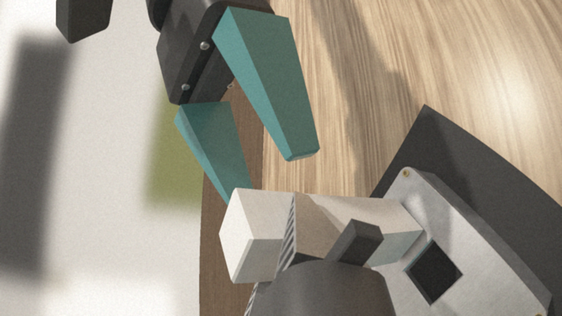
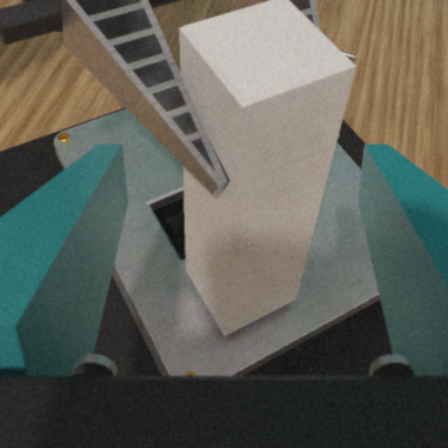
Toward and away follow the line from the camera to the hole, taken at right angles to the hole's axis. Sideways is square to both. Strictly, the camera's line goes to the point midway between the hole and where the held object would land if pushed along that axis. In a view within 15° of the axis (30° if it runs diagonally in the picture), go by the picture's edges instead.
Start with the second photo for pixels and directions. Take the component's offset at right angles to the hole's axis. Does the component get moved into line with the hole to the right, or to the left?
left
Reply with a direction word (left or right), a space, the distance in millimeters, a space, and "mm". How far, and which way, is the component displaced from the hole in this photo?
right 17.1 mm
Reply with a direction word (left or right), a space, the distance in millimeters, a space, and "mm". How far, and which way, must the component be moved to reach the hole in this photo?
left 17.1 mm
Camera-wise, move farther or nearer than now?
Farther
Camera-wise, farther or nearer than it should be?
Nearer
